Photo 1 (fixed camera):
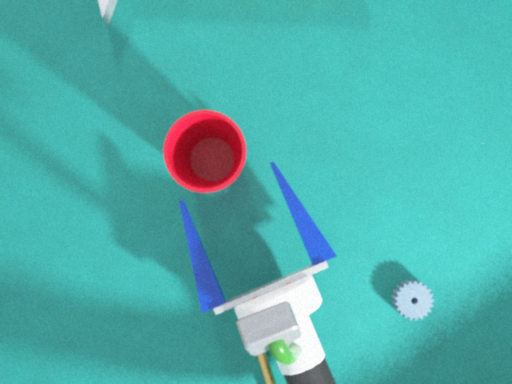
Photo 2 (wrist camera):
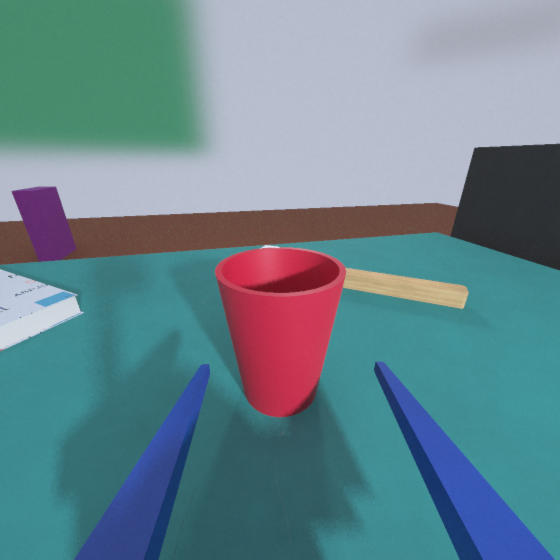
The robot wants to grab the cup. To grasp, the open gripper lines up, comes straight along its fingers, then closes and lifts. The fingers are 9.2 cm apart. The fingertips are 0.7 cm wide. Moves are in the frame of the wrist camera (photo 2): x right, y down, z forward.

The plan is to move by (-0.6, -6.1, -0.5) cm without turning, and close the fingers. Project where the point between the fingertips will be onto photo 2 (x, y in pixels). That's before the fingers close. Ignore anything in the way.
(282, 255)

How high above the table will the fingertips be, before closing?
10.2 cm

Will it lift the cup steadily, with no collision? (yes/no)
no

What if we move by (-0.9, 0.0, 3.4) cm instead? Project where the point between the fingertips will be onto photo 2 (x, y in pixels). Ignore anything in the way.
(277, 350)

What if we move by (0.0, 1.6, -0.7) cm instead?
(293, 401)

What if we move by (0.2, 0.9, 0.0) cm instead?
(296, 383)

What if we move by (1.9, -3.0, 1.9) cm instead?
(321, 309)

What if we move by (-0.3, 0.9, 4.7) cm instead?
(285, 357)

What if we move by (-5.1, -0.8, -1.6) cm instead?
(191, 360)

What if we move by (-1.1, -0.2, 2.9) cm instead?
(274, 349)
